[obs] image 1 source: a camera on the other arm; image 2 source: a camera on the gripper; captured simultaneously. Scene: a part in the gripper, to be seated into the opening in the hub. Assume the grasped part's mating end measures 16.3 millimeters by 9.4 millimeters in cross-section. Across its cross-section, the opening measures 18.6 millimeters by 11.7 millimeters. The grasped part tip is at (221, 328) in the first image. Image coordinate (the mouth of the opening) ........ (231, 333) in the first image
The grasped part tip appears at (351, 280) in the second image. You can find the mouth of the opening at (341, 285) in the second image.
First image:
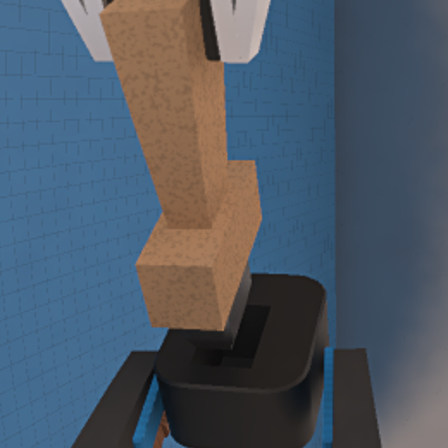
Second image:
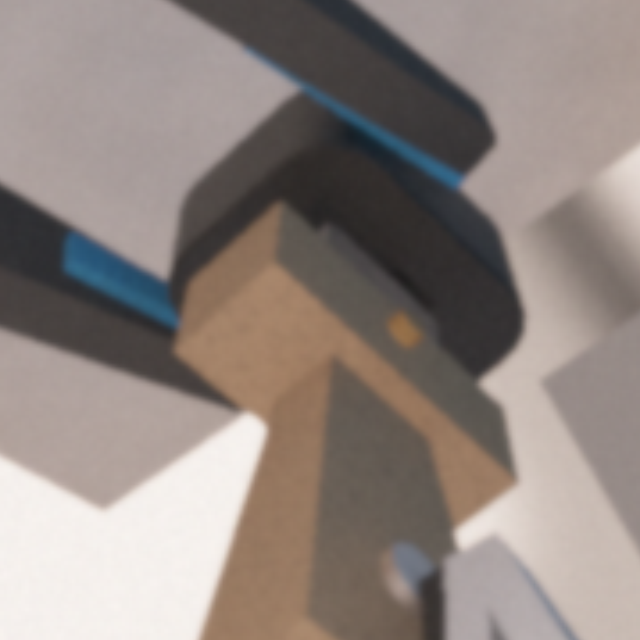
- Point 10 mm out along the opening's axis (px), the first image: (225, 291)
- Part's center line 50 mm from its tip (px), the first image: (178, 84)
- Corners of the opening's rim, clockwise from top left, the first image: (214, 303), (271, 305), (251, 368), (189, 364)
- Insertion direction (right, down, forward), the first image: [0.04, 0.77, 0.64]
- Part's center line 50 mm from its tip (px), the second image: (353, 590)
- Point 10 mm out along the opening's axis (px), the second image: (345, 333)
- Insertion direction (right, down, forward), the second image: [-0.07, -0.48, 0.87]
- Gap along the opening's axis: 1.6 mm
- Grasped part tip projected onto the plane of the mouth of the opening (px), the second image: (350, 273)
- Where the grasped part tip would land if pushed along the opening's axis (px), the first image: (222, 334)

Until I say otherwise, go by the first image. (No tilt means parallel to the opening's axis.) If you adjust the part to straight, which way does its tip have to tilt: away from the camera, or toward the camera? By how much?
Toward the camera, 3 degrees

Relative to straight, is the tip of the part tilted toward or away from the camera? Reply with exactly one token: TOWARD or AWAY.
AWAY

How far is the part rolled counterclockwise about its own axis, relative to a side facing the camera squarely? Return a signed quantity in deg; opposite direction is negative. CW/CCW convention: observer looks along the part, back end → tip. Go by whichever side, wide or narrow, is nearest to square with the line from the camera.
-21

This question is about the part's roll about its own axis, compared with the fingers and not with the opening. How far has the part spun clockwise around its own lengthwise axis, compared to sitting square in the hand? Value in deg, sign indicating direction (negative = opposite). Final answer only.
-8

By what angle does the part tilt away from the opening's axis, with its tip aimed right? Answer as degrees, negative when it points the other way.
1
